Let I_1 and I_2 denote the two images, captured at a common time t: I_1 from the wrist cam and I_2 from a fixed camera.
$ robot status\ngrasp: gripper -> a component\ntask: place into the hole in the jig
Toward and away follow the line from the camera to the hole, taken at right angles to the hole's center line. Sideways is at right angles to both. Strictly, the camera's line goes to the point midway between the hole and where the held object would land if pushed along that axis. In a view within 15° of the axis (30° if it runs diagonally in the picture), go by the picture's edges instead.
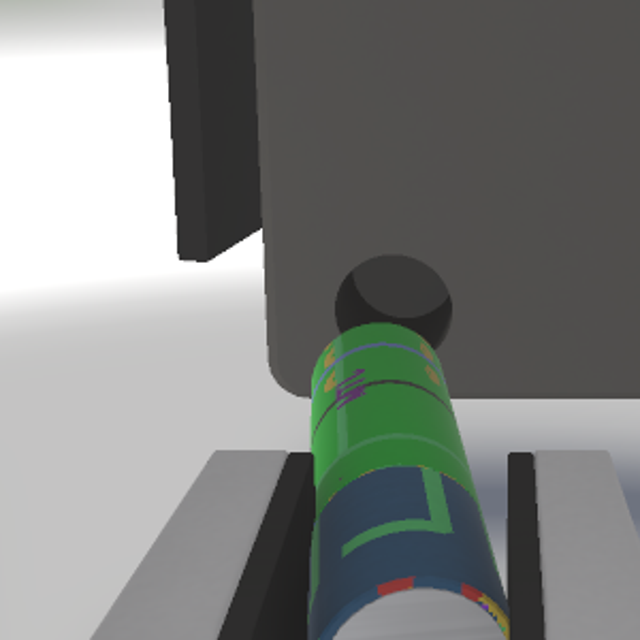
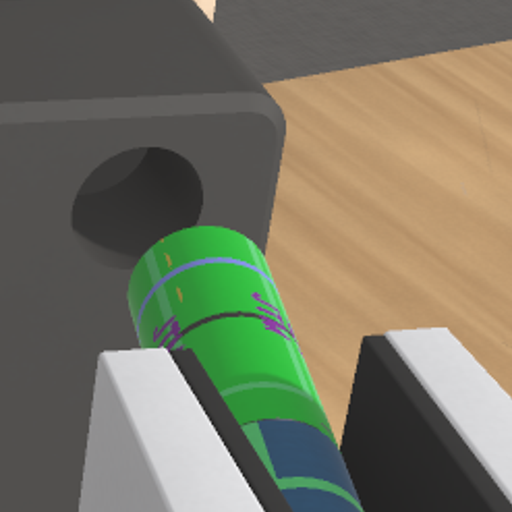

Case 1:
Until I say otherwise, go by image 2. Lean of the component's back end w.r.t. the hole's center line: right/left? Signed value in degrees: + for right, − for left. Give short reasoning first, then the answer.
Leading end at [198, 286]
20 mm back along its center line: [236, 398]
If it were straight, that would be at [268, 394]
The difference has a component of 29.7 px left
At about 10.85 px/mm, that's 29.7 / 10.85 = 2.7 mm
Its back end leans asin(2.7 / 20) = 8° that way, so its leading end points right
So: -8
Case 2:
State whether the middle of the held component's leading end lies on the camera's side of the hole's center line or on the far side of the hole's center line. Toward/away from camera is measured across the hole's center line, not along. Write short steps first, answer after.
Image 2: leading end at [198, 286], hole at [137, 208]
Image 1: leading end at [377, 384], hole at [393, 311]
Let g be the gap along the axis, d the offset away from image 2's camera, and s the offset to the right in image 2
s ≈ 0.9 mm
In image 2 it looks 9.8 mm out along the axis: 0.57 g + 0.82 d = 9.8
In image 1 it looks 8.0 mm out along the axis: 0.36 g - 0.6 d + 0.72 s = 8.0
Solving: g = 18.7 mm, d = -1.0 mm
So: Camera's side
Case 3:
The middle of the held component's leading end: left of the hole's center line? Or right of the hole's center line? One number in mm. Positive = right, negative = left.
0.9
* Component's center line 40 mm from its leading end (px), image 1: [405, 592]
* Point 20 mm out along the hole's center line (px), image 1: [376, 375]
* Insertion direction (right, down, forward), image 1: [0.00, -0.19, 0.98]
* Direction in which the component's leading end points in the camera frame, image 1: [-0.15, -0.17, 0.97]
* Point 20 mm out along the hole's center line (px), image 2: [199, 304]
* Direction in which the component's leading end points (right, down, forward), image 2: [-0.08, -0.59, 0.80]
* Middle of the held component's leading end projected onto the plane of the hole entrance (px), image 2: [139, 196]
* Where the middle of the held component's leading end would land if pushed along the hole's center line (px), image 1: [393, 321]
